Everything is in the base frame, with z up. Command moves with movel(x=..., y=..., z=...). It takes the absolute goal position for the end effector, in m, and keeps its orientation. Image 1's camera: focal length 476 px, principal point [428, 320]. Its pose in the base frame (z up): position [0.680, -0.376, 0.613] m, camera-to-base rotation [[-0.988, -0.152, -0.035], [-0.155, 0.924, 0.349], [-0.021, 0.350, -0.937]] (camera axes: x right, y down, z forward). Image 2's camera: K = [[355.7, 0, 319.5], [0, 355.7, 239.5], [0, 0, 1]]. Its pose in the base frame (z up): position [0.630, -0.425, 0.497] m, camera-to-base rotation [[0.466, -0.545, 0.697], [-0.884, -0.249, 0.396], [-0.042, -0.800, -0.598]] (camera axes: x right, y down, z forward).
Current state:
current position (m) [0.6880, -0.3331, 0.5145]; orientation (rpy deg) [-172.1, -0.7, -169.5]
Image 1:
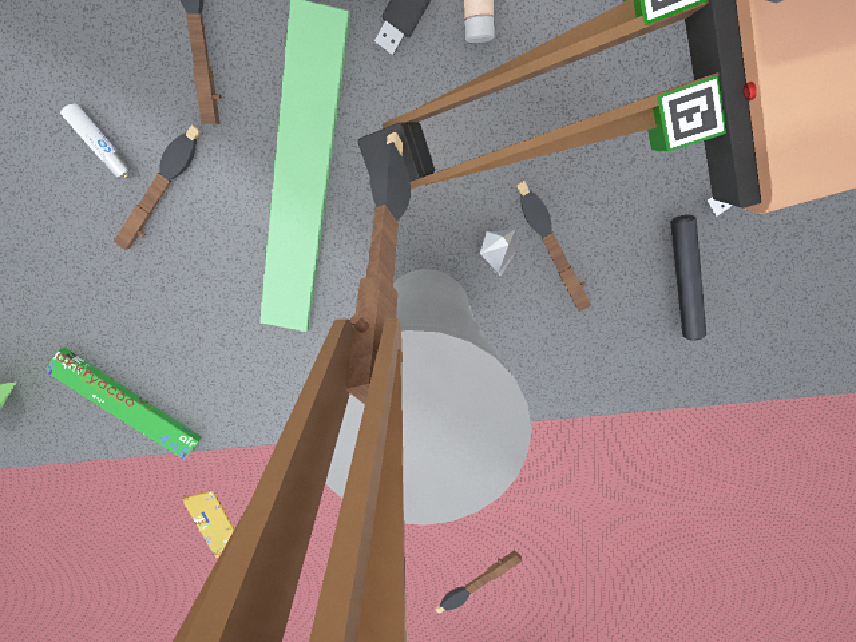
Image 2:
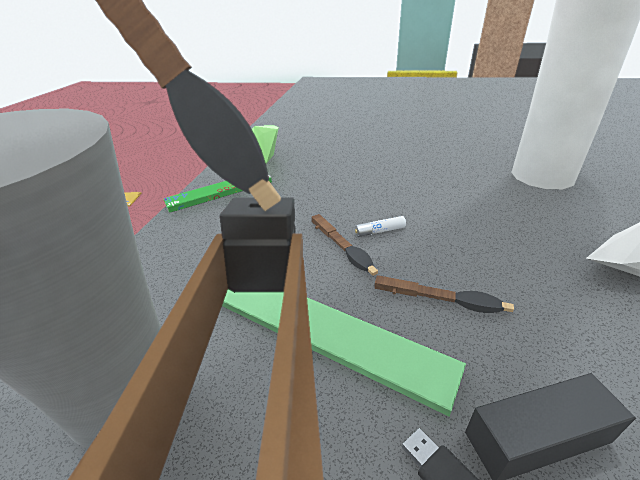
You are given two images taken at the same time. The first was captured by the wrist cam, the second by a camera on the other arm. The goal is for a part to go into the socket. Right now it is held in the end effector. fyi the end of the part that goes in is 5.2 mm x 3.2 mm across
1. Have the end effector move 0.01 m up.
movel(x=0.6880, y=-0.3331, z=0.5245)

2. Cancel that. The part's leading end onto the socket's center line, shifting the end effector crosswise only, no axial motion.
movel(x=0.6905, y=-0.3266, z=0.5134)
